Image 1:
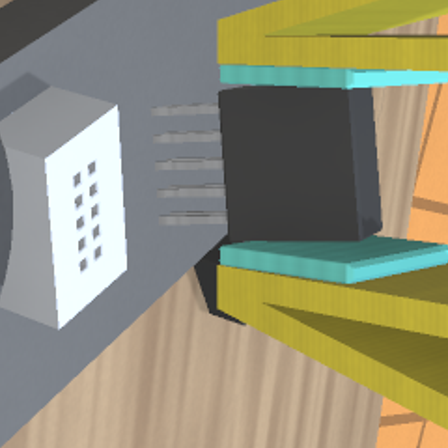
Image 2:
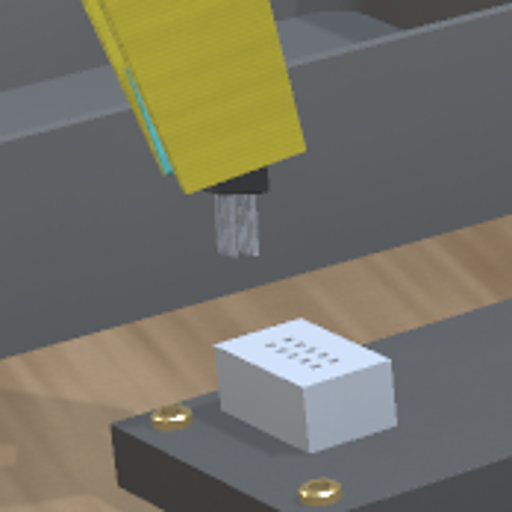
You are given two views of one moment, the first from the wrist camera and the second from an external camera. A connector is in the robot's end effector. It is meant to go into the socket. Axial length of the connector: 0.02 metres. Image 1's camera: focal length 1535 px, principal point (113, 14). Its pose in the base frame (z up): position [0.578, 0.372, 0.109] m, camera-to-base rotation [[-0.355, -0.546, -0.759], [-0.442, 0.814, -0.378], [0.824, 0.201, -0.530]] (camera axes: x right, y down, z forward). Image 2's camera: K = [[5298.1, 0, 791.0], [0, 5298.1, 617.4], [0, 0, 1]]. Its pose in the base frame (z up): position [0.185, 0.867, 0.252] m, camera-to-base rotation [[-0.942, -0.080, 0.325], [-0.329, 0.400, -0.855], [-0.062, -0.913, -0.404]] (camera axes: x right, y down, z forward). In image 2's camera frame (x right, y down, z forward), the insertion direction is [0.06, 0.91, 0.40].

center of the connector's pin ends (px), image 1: (162, 164)
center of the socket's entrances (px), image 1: (88, 217)
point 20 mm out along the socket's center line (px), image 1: (260, 274)
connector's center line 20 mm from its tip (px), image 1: (365, 159)
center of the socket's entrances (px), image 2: (301, 352)
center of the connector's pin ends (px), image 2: (238, 254)
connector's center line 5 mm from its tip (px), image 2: (235, 212)
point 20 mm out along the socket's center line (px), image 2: (284, 194)
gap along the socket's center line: 10 mm
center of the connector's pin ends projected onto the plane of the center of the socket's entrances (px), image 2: (246, 334)
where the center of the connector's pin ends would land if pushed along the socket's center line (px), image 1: (73, 137)
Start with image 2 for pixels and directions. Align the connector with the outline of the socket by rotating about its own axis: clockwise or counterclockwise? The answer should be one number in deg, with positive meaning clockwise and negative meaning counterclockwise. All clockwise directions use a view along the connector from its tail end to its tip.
-21
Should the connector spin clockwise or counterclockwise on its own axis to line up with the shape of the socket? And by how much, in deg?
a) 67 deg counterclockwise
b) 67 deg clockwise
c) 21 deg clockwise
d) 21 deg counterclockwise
d
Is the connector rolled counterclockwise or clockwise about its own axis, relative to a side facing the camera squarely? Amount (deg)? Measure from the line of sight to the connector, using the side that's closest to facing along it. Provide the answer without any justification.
counterclockwise, 9 deg
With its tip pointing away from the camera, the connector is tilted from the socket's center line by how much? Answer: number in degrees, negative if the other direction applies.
-16
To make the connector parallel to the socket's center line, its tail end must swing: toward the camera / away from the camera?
toward
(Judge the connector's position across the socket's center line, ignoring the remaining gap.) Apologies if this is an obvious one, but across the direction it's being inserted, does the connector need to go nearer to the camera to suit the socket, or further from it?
nearer
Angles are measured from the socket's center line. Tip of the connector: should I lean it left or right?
Right.
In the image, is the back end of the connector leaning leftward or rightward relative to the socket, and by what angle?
Rightward, 3°
